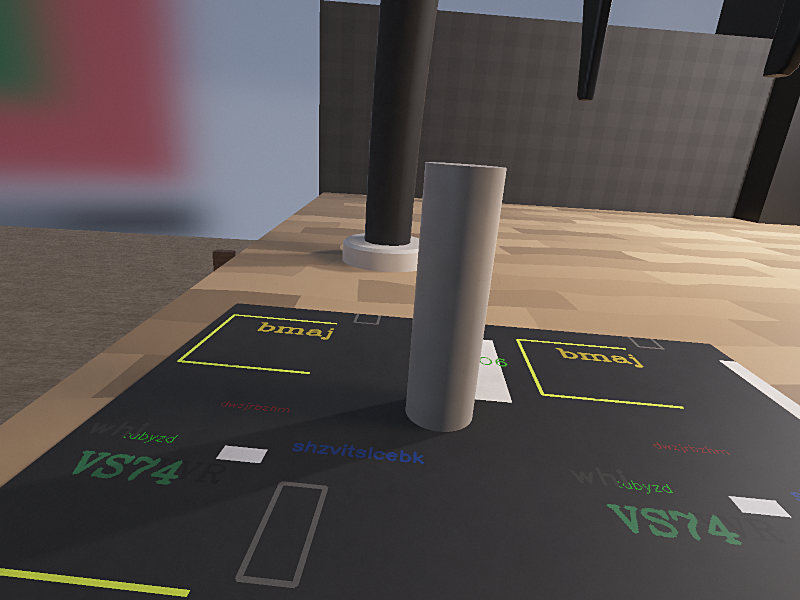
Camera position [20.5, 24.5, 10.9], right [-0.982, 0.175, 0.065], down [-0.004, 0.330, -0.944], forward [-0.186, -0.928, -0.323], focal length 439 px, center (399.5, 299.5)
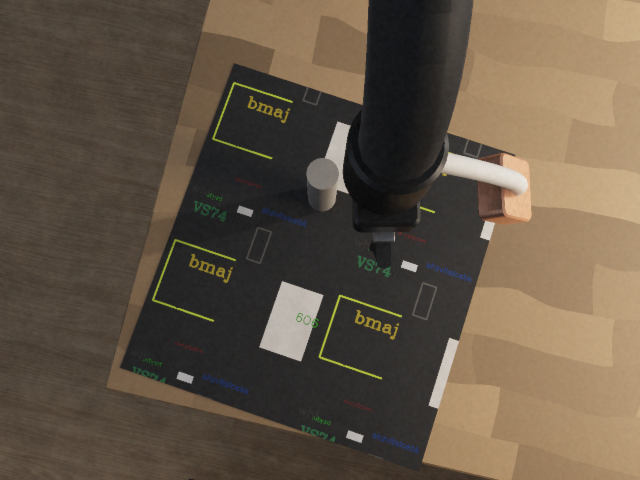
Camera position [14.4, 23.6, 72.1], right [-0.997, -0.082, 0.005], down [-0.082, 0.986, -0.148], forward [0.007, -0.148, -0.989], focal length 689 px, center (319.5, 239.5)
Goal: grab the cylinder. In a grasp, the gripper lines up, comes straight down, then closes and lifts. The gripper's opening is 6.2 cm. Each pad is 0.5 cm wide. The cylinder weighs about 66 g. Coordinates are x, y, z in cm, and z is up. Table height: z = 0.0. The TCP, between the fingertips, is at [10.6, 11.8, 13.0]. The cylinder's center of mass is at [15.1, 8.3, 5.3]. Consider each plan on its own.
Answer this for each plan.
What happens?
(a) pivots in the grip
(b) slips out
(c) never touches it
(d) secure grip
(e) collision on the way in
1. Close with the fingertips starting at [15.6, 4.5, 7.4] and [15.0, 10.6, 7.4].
d
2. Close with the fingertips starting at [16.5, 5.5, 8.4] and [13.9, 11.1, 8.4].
d
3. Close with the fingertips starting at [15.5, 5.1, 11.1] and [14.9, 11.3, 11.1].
c
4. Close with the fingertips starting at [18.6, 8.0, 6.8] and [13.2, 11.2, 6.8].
b
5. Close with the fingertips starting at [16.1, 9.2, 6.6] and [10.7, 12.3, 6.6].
e
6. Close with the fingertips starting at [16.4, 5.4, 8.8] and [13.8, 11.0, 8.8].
d
